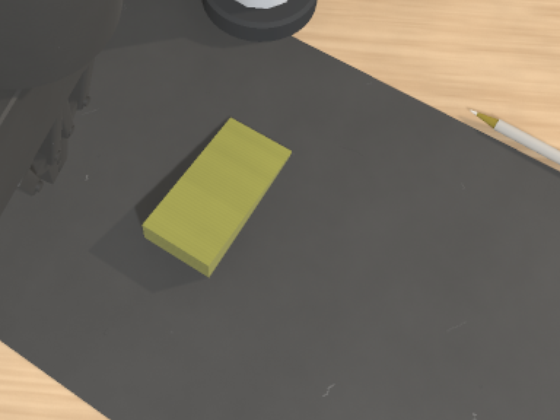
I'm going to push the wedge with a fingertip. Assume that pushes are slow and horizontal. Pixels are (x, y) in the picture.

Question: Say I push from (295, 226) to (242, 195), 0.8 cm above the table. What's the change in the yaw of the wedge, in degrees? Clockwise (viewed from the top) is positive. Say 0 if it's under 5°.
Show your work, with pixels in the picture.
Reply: In the picture, it goes mostly left.
The center of mass is at (209, 204).
The push's line passes above the center of mass.
Pushing left, above the center of mass, turns it counterclockwise.
Answer: -20
